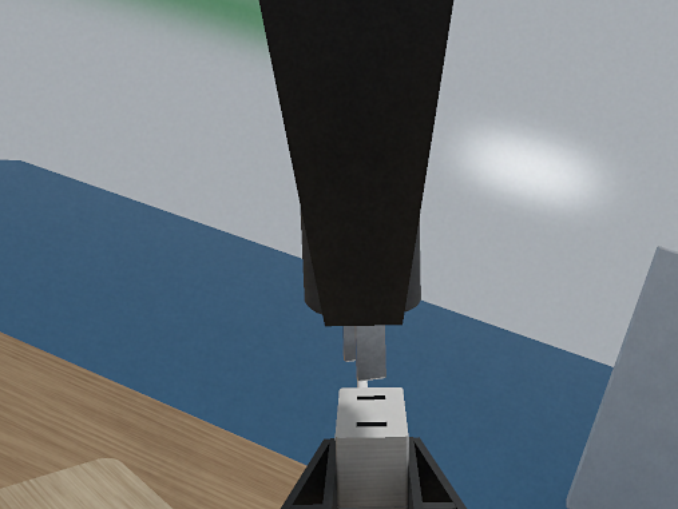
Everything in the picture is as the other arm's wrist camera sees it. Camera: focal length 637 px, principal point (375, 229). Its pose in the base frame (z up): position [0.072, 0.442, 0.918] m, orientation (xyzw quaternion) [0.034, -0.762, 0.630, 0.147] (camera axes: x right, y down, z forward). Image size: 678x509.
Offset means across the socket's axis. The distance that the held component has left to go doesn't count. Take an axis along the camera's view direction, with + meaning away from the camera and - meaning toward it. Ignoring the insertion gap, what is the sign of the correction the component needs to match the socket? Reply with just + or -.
+
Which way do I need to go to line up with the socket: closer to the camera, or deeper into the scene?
Deeper into the scene.
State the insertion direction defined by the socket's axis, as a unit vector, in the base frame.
[-0.28, 0.00, -0.96]
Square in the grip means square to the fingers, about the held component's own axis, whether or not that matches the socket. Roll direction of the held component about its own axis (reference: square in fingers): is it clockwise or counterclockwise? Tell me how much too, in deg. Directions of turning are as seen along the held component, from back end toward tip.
Counterclockwise, 15°
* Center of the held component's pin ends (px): (364, 369)
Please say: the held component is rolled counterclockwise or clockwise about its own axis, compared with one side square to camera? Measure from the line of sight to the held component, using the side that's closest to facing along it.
Counterclockwise
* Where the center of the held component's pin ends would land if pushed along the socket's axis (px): (364, 413)
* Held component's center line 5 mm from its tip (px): (363, 348)
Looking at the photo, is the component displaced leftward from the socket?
Yes
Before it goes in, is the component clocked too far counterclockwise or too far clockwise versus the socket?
counterclockwise
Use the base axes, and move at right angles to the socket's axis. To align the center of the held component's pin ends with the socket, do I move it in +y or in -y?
-y
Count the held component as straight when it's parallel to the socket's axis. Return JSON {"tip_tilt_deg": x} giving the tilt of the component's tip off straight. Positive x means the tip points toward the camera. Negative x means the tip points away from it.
{"tip_tilt_deg": 4}
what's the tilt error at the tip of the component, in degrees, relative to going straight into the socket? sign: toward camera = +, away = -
+4°
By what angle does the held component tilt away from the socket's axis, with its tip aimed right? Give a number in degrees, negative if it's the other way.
+1
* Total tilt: 4°
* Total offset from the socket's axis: 2 mm
